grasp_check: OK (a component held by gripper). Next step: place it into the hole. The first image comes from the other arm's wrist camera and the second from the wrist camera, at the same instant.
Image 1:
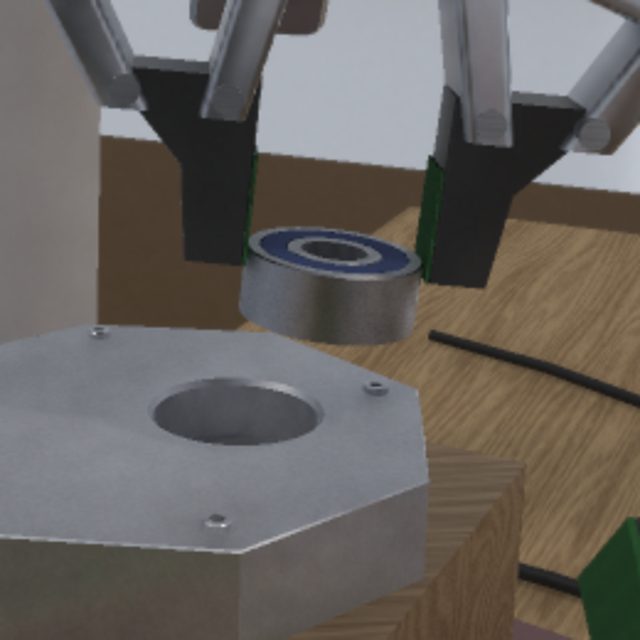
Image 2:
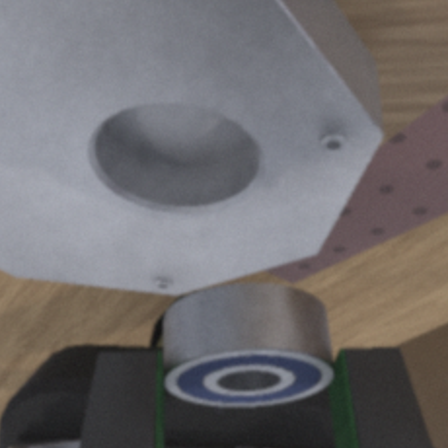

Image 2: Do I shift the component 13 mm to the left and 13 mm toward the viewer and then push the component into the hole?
No. Swing the component's tail end 5° to the left, pivoting on its leading end. Then make that move, and push it straight in.
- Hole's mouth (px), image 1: x=235, y=409
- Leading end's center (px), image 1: x=325, y=315
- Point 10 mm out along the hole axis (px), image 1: x=236, y=354
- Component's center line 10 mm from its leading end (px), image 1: x=333, y=254
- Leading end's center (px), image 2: x=245, y=320
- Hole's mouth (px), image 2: x=176, y=164
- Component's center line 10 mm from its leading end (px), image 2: x=248, y=377
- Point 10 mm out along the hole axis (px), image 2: x=171, y=214
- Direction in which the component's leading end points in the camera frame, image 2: [-0.03, -0.84, 0.54]
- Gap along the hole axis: 22 mm
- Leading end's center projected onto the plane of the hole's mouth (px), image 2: x=249, y=213
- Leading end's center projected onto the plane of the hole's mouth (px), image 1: x=321, y=443
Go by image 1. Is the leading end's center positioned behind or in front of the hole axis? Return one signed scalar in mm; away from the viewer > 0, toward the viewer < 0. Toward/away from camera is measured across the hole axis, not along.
-13
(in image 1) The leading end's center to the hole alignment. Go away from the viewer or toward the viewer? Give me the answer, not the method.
Away
